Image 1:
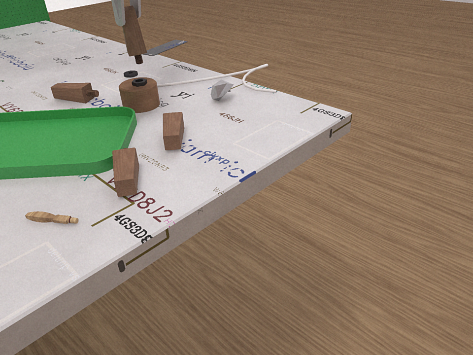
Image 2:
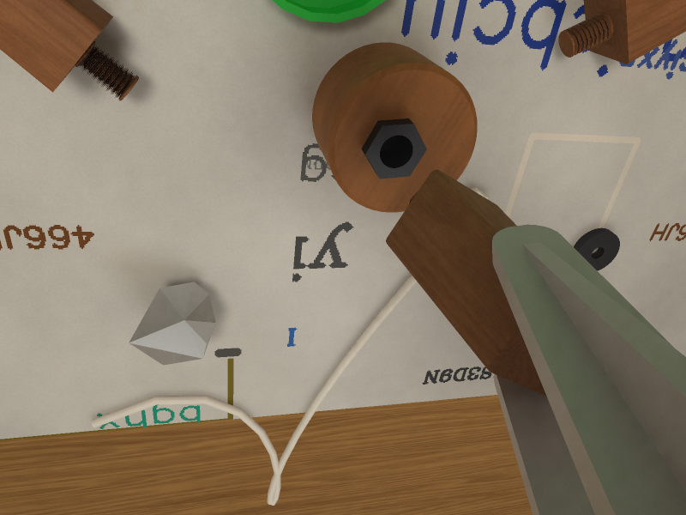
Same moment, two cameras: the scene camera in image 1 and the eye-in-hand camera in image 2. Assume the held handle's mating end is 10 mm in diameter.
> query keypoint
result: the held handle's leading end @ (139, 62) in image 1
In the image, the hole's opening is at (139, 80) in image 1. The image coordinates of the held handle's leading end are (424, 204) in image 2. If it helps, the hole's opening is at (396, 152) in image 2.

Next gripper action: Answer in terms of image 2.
Swing the held handle's back end 6° toward the bottom of the picture, pivoting on its tip. Move the held handle 2.3 mm left and 7.9 mm toward the top of the picture. Then guide it straight in.
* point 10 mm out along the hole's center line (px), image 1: (137, 73)
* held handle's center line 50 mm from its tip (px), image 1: (130, 25)
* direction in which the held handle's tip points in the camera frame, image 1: [0.08, 0.77, 0.63]
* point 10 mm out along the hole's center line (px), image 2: (406, 164)
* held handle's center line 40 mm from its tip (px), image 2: (480, 268)
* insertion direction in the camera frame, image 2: [-0.22, -0.54, 0.81]
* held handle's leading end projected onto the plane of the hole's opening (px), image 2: (401, 174)
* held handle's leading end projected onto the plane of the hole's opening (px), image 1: (142, 78)
